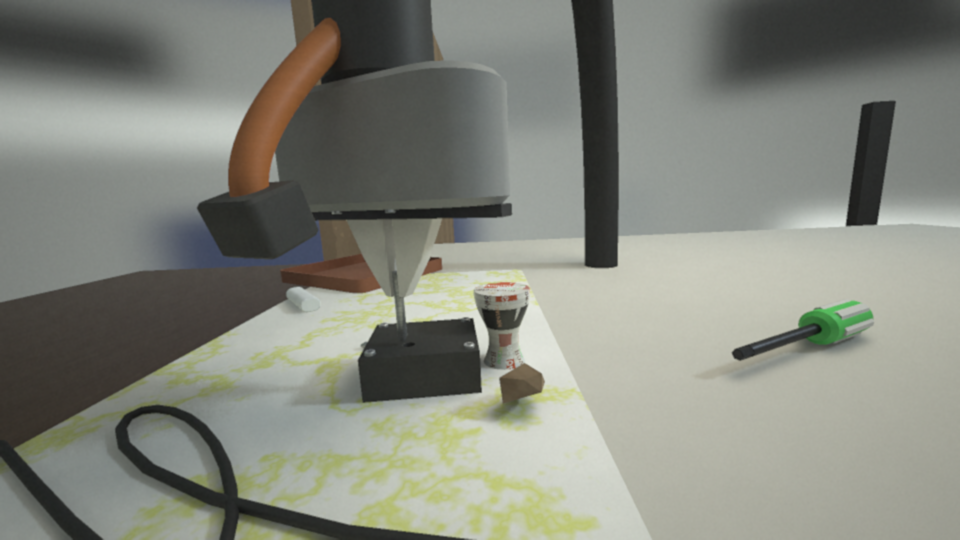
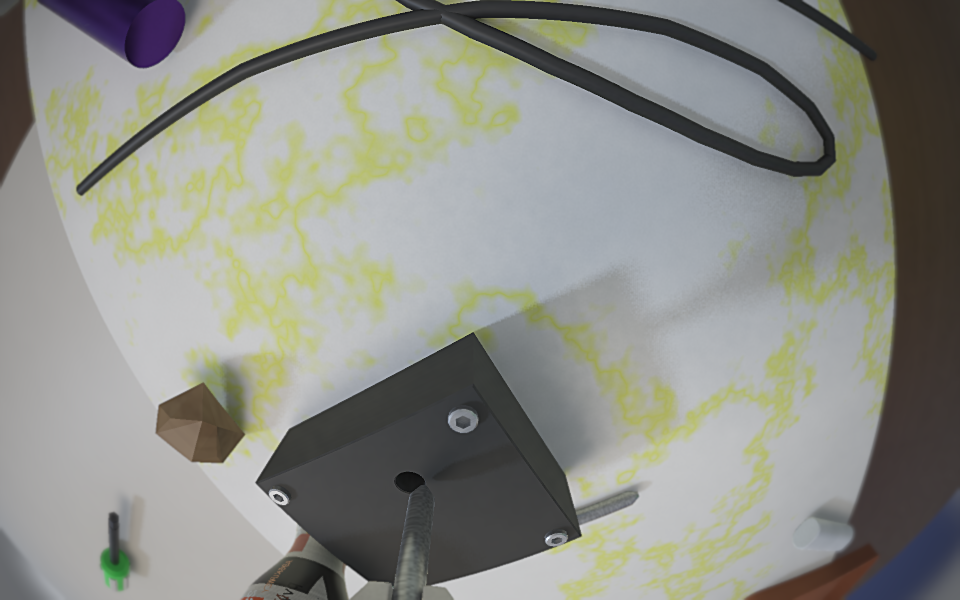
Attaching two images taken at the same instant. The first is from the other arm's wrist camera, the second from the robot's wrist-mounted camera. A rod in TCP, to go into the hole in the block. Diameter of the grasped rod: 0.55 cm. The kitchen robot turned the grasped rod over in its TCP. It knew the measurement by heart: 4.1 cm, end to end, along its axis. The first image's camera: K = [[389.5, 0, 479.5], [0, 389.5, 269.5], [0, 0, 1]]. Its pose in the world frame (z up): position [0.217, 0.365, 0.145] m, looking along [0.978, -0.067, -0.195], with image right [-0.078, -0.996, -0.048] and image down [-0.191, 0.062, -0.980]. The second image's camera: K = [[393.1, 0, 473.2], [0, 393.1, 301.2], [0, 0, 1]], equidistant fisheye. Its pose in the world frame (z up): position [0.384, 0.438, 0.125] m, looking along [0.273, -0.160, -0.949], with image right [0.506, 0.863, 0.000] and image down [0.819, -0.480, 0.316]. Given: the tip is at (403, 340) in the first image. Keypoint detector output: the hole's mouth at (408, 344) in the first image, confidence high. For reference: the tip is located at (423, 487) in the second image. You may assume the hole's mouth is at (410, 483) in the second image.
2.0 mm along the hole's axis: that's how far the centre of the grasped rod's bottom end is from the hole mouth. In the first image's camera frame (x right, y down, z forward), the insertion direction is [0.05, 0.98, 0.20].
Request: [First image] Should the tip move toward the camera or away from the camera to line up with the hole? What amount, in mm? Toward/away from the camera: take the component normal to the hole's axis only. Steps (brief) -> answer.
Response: The first image: tip at (403, 340), hole at (408, 344)
The second image: tip at (423, 487), hole at (410, 483)
Let g be the gap along the axis, d the offset away from the first image's camera, and s the offset to the right in the first image
s ≈ -3.0 mm
In the first image it looks 2.4 mm out along the axis: 0.93 g + 0.36 d = 2.4
In the second image it looks 3.0 mm across the axis (right is positive): 0.77 d - 0.63 s = 3.0
Solving: g = 2.0 mm, d = 1.4 mm
=> Toward, 1.4 mm

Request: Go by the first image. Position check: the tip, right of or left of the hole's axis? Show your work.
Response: Tip at (403, 340), hole at (408, 344)
Gap along the axis ≈ 2.0 mm
Pushed straight in, it lands at (403, 344)
Its miss has a component of 5.3 px left
Scale that way ≈ 1.77 px/mm
Offset = 5.3 / 1.77 = 3.0 mm
=> Left
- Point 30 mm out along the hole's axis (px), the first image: (404, 294)
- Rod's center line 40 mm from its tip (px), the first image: (396, 273)
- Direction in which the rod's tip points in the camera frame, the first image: [0.05, 0.98, 0.20]
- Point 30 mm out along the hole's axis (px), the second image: (389, 598)
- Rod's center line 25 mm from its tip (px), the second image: (410, 583)
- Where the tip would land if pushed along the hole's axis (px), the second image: (424, 481)
